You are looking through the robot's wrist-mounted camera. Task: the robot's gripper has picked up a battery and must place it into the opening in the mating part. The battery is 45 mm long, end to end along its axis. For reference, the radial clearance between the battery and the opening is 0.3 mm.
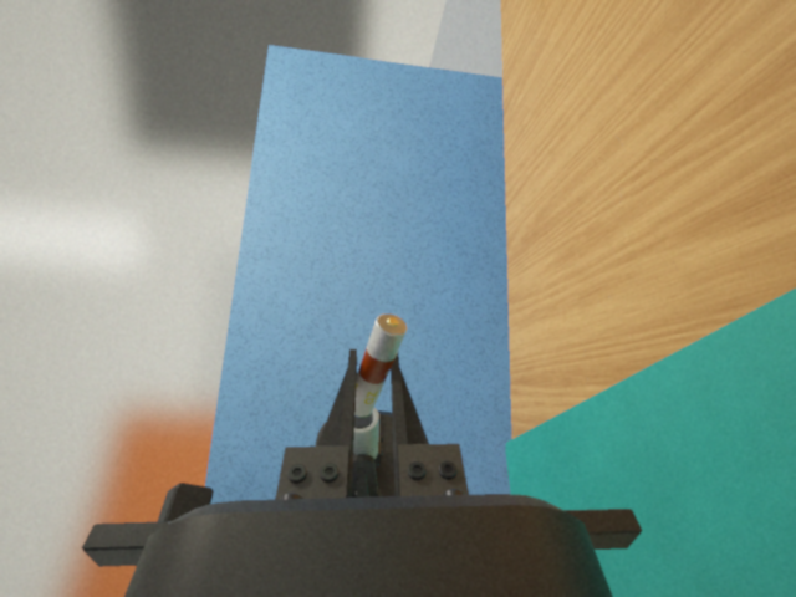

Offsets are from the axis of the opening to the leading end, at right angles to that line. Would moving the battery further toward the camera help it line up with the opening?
No
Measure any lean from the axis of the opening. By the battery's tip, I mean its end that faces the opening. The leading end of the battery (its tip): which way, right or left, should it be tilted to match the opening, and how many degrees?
Right, 15°
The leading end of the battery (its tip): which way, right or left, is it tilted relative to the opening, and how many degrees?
Left, 15°
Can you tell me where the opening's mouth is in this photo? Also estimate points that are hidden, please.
(360, 416)
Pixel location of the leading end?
(359, 406)
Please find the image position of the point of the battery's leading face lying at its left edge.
(346, 405)
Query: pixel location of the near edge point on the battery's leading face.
(359, 417)
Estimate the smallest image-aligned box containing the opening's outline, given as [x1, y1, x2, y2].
[346, 405, 373, 428]
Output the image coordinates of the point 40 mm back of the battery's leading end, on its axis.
(388, 332)
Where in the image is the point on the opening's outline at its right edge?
(373, 415)
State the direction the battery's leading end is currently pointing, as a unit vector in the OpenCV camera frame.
[-0.29, 0.76, 0.58]
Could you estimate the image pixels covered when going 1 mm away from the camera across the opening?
2.0
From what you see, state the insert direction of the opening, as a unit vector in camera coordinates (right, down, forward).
[-0.04, 0.80, 0.60]
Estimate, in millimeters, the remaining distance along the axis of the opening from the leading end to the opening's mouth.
12 mm
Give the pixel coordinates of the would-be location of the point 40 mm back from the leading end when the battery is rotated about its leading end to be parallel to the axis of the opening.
(357, 328)
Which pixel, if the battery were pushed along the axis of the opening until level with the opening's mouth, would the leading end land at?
(360, 425)
